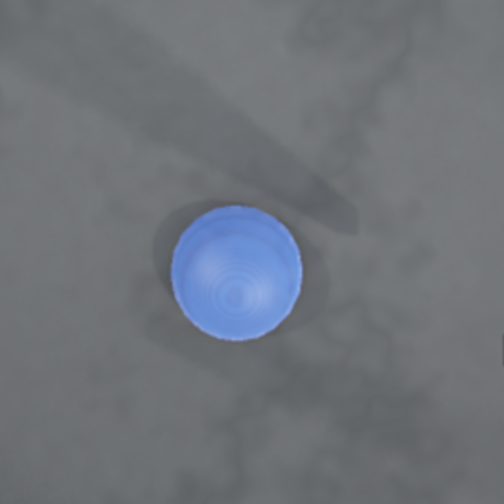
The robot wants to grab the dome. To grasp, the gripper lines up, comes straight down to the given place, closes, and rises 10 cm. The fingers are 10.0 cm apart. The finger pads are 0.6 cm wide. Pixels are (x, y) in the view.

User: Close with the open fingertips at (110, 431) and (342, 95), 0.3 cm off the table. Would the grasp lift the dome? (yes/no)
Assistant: yes
